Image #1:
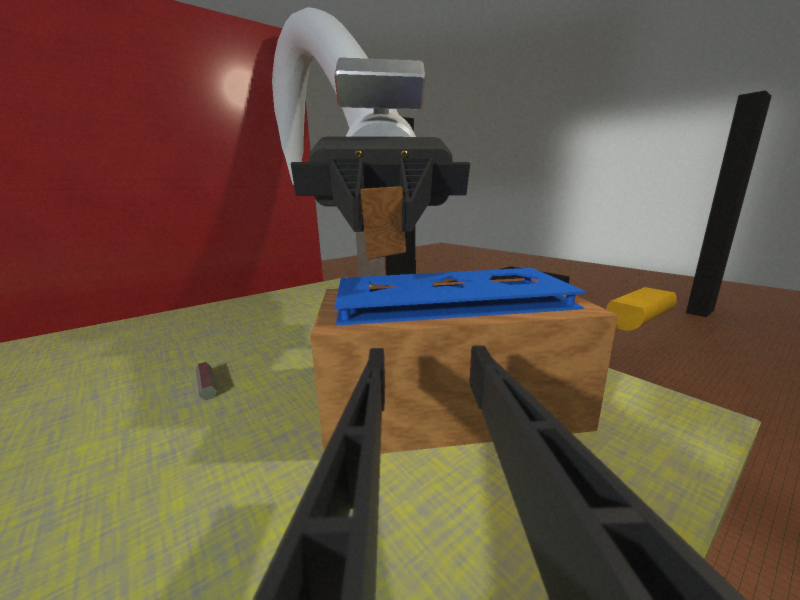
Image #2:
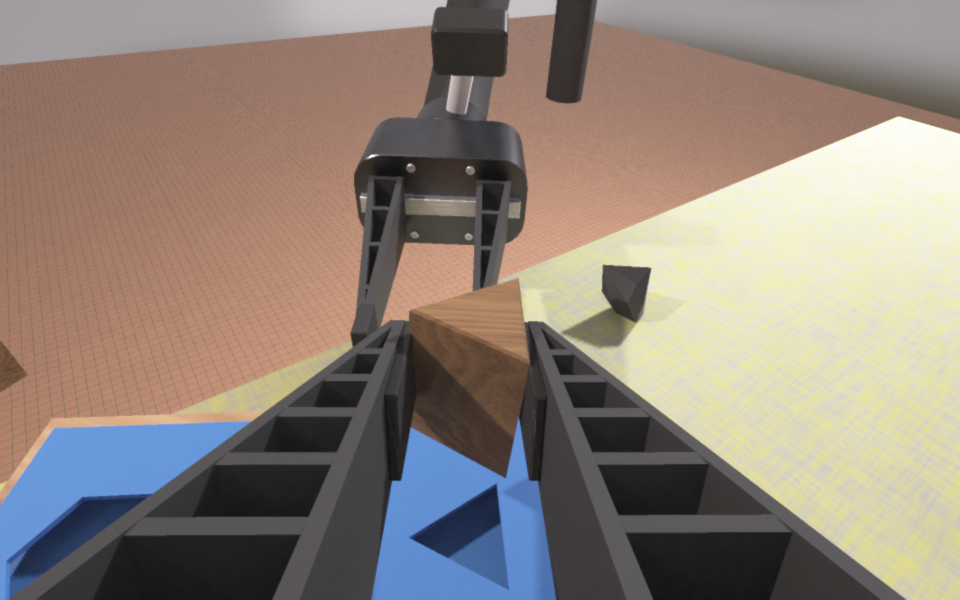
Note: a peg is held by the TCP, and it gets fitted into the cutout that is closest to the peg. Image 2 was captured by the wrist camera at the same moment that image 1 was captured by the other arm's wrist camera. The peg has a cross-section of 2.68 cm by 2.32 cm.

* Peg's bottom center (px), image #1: (380, 254)
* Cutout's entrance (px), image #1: (381, 285)
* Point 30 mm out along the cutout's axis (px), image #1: (379, 240)
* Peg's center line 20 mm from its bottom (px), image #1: (377, 221)
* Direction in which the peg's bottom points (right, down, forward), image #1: [0.06, 0.95, 0.32]
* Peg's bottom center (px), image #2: (471, 430)
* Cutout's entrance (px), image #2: (471, 533)
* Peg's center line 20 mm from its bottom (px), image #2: (478, 375)
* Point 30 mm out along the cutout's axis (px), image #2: (476, 469)
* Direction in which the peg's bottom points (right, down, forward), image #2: [-0.09, 0.78, 0.63]
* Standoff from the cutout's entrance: 24 mm
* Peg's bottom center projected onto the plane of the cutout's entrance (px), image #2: (468, 481)
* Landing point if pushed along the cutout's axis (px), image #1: (382, 291)
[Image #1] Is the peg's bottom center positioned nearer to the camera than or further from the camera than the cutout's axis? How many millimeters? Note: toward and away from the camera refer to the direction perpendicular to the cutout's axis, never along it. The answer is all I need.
15 mm nearer
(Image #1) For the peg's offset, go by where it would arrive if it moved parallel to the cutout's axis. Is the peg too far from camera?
No
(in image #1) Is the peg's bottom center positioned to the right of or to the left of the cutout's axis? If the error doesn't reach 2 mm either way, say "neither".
neither
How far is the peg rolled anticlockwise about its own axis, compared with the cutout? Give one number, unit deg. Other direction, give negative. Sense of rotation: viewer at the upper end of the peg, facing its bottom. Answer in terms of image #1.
-4
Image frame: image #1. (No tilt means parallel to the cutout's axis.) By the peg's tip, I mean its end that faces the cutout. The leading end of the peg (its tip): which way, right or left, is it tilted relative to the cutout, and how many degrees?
Right, 2°
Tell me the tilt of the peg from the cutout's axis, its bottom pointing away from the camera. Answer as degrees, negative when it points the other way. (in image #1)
1
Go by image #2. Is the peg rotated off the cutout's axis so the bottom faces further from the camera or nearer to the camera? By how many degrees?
1° nearer
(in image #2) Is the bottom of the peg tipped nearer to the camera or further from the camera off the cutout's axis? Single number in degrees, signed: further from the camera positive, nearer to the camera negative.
-1
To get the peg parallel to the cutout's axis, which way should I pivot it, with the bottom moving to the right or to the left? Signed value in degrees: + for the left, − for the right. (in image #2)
-2
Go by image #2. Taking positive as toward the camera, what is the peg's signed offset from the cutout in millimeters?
-15 mm
